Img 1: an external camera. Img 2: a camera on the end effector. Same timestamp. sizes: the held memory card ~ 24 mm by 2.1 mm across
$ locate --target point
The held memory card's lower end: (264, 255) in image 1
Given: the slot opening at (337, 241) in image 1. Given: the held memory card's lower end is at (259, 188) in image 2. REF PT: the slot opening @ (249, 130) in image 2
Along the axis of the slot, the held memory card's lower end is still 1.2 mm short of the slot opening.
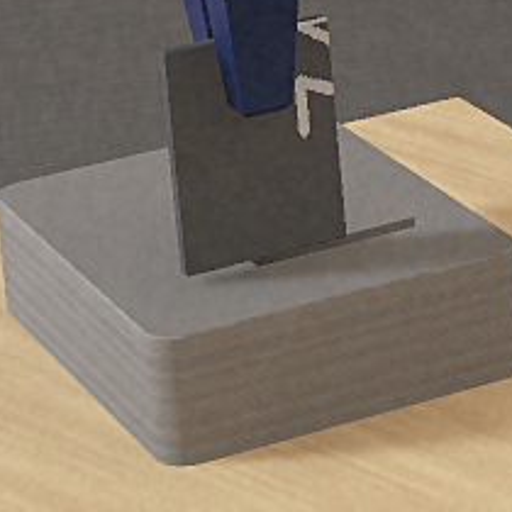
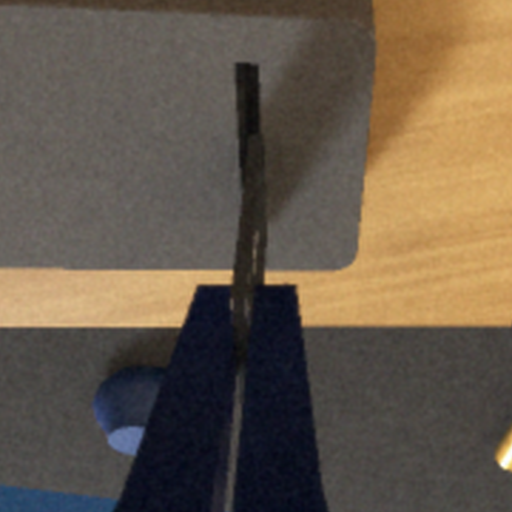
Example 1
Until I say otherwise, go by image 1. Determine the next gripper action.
Shift the held memory card 10 mm right and 5 mm farther from the camera. Then push it straight in.
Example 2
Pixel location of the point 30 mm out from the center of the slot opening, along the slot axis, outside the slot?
(317, 36)
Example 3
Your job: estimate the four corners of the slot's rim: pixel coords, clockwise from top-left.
(248, 258), (414, 217), (424, 224), (257, 266)
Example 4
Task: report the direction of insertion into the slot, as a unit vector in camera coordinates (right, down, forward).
[0.08, 0.98, 0.19]
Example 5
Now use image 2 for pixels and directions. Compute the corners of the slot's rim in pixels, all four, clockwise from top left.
(234, 62), (259, 63), (262, 189), (240, 188)
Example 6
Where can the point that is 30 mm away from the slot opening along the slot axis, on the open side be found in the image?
(231, 281)
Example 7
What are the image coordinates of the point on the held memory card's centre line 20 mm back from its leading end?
(249, 284)
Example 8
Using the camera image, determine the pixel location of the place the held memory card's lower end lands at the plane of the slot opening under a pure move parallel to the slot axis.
(259, 183)
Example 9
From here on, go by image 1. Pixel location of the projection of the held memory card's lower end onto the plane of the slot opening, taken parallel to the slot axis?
(265, 263)
